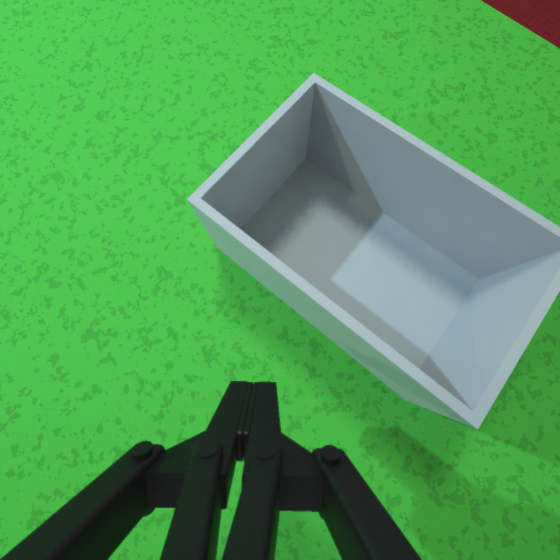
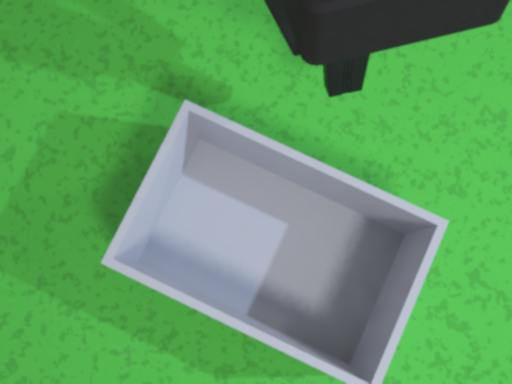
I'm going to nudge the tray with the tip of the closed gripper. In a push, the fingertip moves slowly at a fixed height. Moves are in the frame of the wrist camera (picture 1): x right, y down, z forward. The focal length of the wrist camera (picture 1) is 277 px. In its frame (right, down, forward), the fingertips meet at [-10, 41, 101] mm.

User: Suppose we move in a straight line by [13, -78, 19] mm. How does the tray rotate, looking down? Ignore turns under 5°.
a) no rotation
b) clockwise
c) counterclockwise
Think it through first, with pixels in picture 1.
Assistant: The push goes from [253, 392] to [286, 196].
In picture 1, it goes mostly up.
The center of mass is at [358, 250]. Projected to the push's height, it's at [377, 226].
The push's line passes left of the center of mass.
Pushing up, left of the center of mass, turns it clockwise.
Answer: b
